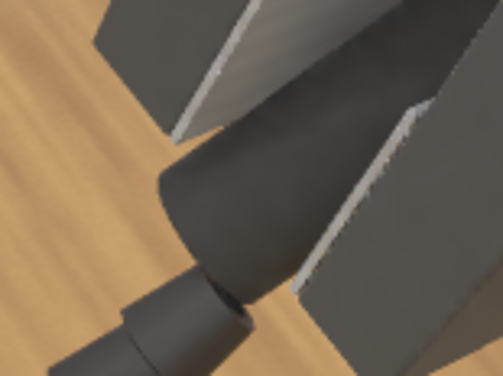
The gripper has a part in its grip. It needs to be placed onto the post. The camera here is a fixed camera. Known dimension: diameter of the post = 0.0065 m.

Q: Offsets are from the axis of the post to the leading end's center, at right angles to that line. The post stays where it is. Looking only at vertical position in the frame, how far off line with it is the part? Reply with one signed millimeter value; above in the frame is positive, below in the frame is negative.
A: +3 mm
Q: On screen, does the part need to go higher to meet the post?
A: No
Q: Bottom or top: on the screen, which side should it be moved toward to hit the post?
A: bottom
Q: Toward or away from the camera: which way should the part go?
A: Toward the camera
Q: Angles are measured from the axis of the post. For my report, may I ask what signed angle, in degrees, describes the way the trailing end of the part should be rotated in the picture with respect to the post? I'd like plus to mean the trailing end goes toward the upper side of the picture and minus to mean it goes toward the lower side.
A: +4°
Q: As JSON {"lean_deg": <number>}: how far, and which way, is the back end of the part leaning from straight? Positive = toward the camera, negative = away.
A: {"lean_deg": 3}
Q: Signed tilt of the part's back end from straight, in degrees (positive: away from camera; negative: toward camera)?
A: -3°
